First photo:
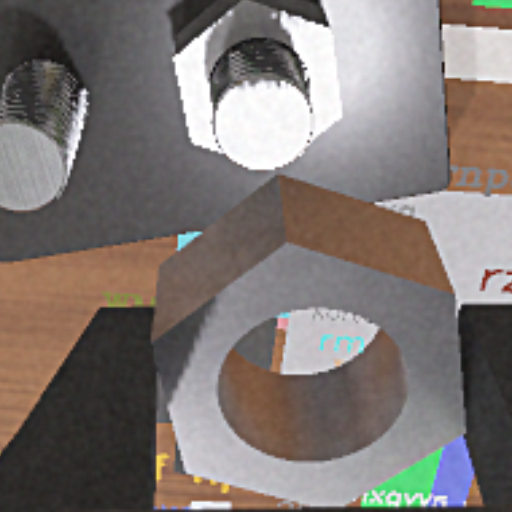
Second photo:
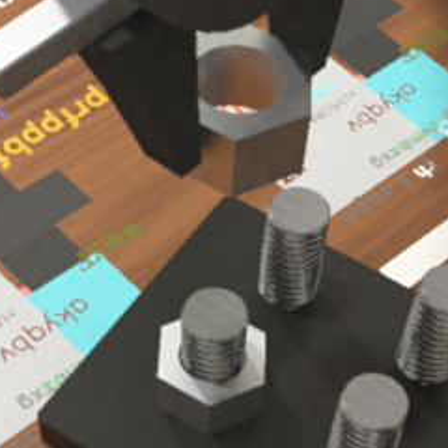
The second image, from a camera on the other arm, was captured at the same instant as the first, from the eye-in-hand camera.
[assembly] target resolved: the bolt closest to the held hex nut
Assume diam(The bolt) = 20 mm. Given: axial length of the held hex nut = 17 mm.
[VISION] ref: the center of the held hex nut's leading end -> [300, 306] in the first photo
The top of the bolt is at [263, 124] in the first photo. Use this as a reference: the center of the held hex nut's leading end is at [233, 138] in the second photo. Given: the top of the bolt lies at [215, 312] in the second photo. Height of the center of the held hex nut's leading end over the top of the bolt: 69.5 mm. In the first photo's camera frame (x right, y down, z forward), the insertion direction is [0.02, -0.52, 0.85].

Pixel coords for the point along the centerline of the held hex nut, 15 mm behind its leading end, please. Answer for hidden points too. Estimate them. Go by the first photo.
[311, 378]
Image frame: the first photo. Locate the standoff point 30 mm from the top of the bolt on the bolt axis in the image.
[270, 193]
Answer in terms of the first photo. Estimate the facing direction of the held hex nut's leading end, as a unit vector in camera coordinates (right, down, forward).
[0.02, -0.52, 0.85]
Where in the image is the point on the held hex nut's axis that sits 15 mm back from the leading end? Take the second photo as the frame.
[237, 85]
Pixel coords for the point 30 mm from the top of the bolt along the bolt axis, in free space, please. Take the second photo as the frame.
[220, 242]
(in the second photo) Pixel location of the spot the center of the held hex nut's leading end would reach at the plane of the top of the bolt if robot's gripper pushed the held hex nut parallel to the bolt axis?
[219, 322]
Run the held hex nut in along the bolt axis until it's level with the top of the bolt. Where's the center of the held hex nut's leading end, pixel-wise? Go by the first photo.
[273, 108]
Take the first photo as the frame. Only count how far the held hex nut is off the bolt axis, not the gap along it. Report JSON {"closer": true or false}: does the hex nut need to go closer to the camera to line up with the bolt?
{"closer": false}
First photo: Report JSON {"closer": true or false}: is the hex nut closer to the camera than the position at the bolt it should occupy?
{"closer": true}
